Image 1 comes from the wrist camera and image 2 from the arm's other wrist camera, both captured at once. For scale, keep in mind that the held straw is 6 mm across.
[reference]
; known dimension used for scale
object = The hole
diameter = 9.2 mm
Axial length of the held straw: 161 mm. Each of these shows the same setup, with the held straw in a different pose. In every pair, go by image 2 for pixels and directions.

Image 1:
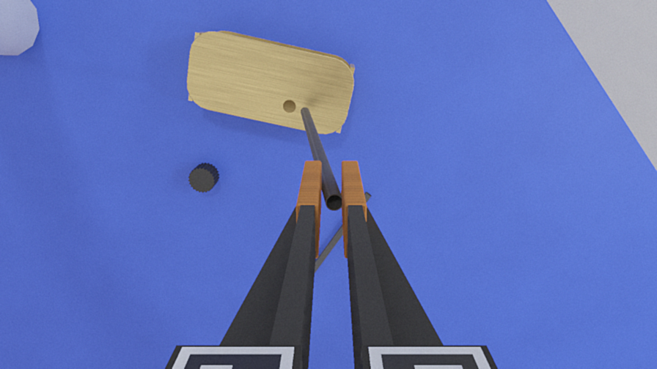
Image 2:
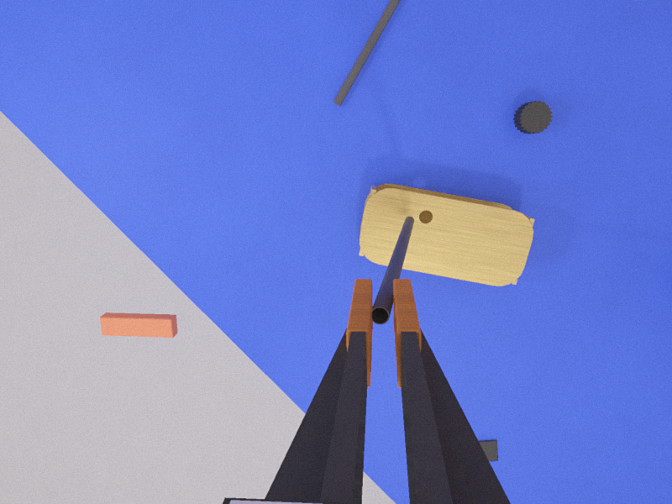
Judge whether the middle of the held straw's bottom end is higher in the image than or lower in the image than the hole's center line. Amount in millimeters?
Higher, 0.2 mm

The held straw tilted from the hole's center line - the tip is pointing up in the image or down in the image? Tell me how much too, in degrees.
0°

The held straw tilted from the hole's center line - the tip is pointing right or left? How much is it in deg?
Right, 8°
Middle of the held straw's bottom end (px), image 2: (409, 220)
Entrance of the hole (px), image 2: (425, 216)

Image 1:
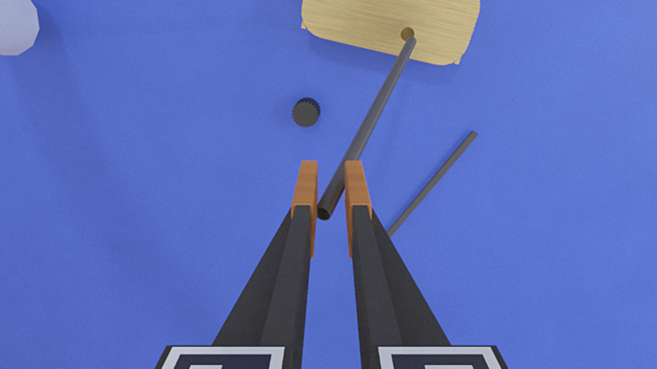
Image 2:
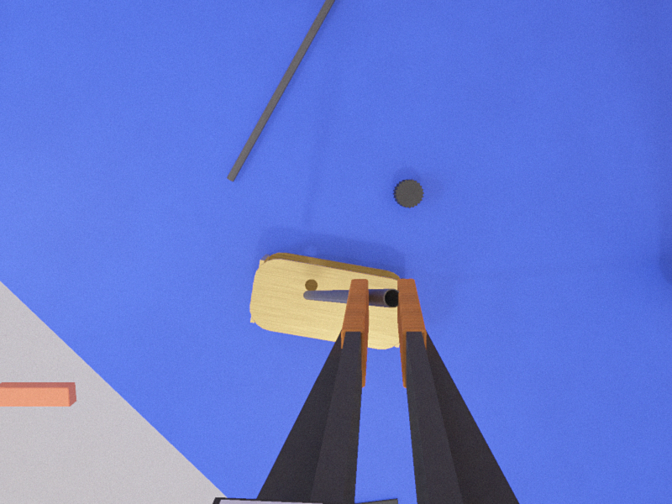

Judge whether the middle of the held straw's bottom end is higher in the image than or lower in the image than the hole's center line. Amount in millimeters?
Higher, 0.5 mm

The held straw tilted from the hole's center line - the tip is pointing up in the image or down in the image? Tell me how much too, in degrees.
Down, 13°

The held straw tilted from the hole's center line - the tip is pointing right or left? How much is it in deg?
Left, 12°
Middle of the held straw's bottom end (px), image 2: (307, 295)
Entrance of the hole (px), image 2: (311, 285)
